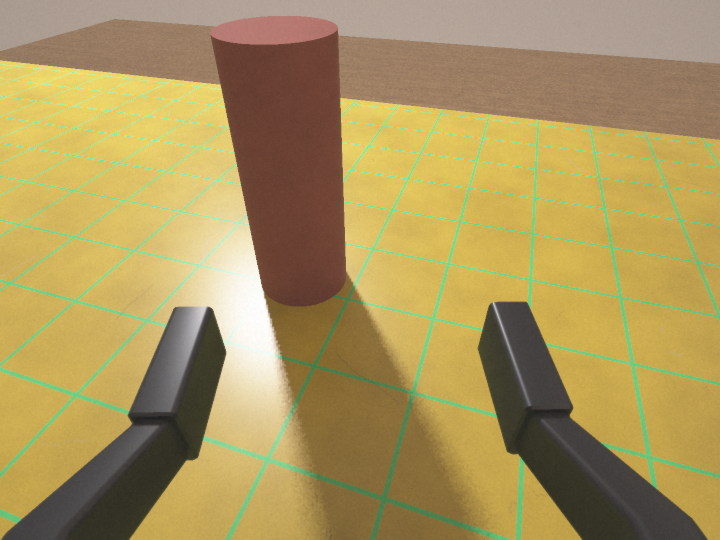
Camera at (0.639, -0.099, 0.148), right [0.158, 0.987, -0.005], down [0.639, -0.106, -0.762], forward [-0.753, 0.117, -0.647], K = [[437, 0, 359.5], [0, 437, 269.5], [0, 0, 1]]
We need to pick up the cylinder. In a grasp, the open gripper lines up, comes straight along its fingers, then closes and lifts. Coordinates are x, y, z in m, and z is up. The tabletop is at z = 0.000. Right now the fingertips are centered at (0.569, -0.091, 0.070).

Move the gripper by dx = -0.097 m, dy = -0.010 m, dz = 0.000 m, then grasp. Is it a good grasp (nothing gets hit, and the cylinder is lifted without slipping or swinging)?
Yes.

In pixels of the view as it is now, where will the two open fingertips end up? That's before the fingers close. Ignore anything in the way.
(215, 153) and (370, 151)

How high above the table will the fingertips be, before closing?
0.070 m
